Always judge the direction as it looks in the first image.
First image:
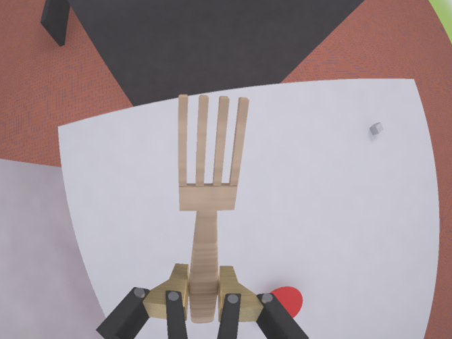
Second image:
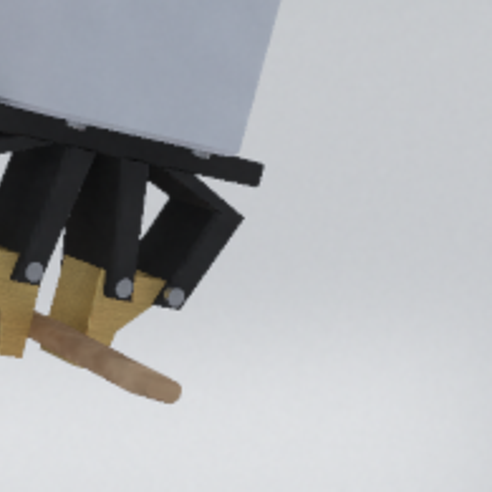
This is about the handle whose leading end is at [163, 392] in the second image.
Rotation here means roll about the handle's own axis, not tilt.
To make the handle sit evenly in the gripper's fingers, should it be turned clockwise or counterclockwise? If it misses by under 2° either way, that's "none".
Clockwise
